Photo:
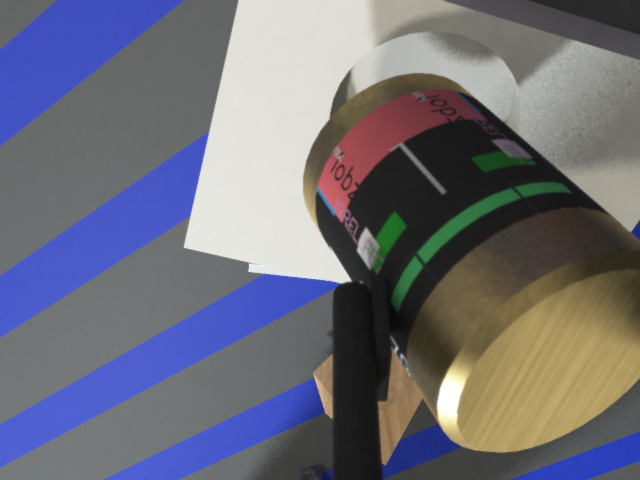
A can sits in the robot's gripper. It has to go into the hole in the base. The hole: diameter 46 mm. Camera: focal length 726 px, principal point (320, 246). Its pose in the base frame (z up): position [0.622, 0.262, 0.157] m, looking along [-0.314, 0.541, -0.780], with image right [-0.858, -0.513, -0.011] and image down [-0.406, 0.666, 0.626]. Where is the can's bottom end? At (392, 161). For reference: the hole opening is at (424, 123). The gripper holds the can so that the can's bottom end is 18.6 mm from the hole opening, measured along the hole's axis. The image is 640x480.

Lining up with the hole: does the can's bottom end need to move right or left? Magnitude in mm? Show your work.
Leading end at (392, 161), hole at (424, 123)
Gap along the axis ≈ 18.6 mm
Pushed straight in, it lands at (387, 120)
Its miss has a component of 36.5 px left
Scale that way ≈ 4.19 px/mm
Offset = 36.5 / 4.19 = 8.7 mm
Answer: 8.7 mm right
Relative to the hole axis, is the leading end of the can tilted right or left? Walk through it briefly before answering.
Leading end at (392, 161)
50 mm back along its center line: (518, 310)
If it were straight, that would be at (411, 321)
The difference has a component of 108.0 px right
At about 6.01 px/mm, that's 108.0 / 6.01 = 18.0 mm
Its rear end leans asin(18.0 / 50) = 21° that way, so its leading end points left
Answer: Left
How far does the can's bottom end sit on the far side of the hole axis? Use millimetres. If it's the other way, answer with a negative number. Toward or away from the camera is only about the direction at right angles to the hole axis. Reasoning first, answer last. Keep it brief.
Leading end at (392, 161), hole at (424, 123)
Gap along the axis ≈ 18.6 mm
Pushed straight in, it lands at (387, 120)
Its miss has a component of 9.8 px to the near side
Scale that way ≈ 3.65 px/mm
Offset = 9.8 / 3.65 = 2.7 mm
Answer: -2.7
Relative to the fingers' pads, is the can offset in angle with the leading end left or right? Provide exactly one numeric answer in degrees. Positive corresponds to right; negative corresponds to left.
-22
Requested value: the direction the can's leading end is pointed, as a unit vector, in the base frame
[0.32, 0.18, -0.93]
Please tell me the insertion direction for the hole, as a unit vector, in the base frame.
[0.00, 0.00, -1.00]
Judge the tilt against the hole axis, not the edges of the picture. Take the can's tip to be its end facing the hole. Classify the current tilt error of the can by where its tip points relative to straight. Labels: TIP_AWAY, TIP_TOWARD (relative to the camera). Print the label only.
TIP_TOWARD
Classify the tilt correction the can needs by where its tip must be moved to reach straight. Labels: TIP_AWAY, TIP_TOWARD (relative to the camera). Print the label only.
TIP_AWAY
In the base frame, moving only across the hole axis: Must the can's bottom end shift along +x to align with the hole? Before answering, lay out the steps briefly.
Move right ≈ 8.7 mm, along [-0.73, -0.68, 0.00]
Move to the far side ≈ 2.7 mm, along [-0.68, 0.73, 0.00]
x: 8.7 × -0.73 + 2.7 × -0.68 = -8.2 mm
Answer: No
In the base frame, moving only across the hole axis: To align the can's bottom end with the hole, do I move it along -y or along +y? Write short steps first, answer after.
Move right ≈ 8.7 mm, along [-0.73, -0.68, 0.00]
Move to the far side ≈ 2.7 mm, along [-0.68, 0.73, 0.00]
y: 8.7 × -0.68 + 2.7 × 0.73 = -3.9 mm
Answer: -y
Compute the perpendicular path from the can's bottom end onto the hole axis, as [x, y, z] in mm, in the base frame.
[-8.2, -4.0, 0.0]
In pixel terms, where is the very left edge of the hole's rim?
(331, 140)
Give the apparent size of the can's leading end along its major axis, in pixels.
181
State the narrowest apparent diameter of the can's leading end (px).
134
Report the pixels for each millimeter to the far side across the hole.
3.6
